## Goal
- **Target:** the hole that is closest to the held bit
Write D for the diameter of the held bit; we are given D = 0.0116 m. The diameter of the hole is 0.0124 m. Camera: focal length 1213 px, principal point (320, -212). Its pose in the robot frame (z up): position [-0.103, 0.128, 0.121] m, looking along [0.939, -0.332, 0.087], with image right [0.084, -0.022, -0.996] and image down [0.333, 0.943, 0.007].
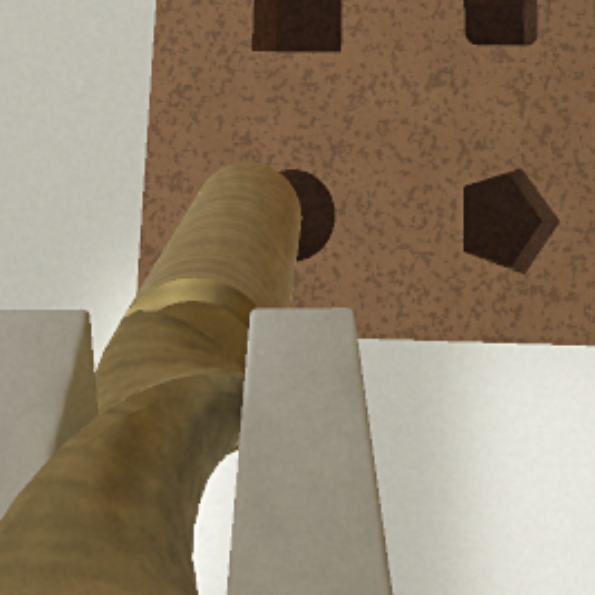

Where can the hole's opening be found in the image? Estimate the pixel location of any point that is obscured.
(291, 215)

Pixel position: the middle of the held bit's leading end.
(247, 215)

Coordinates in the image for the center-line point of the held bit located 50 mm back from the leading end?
(194, 367)

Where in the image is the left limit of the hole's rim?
(248, 215)

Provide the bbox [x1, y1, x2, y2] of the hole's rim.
[248, 169, 335, 261]

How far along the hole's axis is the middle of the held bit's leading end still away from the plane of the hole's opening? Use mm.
Can't tell exactly when looking along the axis: probably 31 to 51 mm. A look from the side would settle it.

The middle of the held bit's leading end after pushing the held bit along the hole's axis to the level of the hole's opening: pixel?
(291, 216)

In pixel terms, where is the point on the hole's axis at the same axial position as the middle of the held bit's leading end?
(247, 214)

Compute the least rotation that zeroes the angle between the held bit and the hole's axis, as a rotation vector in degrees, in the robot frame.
[0, 4, 11]

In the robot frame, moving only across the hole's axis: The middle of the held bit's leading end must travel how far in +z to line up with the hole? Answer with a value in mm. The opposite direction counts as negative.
0.0

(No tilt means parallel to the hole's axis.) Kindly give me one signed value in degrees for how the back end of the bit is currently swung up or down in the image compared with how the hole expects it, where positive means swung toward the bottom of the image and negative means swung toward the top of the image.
+11°

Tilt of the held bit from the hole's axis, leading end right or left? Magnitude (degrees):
left, 4°

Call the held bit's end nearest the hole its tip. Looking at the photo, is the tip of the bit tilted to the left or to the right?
To the left.

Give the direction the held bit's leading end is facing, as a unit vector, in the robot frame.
[0.98, -0.19, 0.08]
